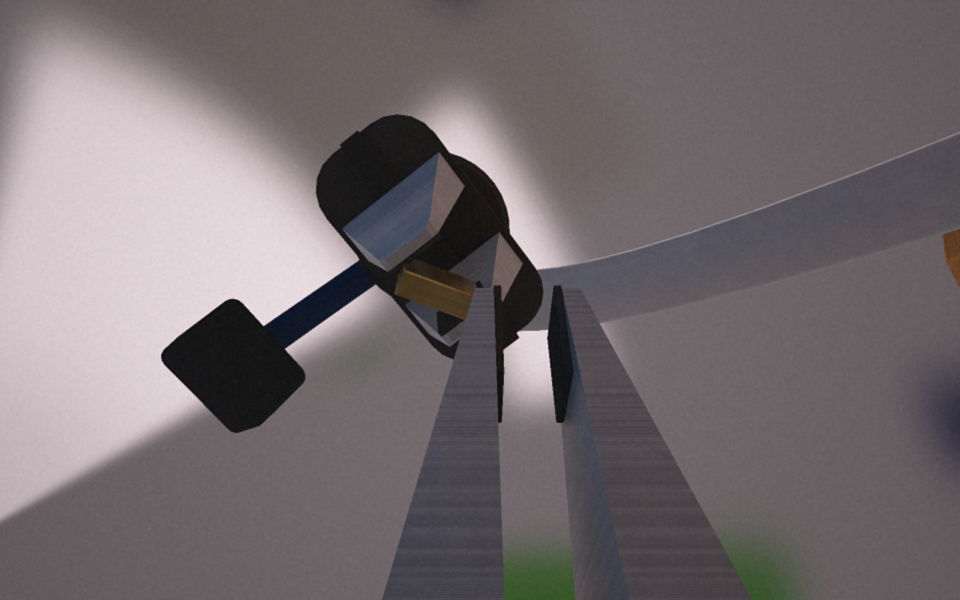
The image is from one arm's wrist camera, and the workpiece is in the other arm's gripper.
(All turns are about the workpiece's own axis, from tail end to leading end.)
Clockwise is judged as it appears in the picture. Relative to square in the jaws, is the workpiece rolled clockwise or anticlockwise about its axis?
Anticlockwise
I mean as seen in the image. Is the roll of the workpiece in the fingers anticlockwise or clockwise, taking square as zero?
Anticlockwise
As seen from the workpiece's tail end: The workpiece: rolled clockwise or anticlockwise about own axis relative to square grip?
Clockwise
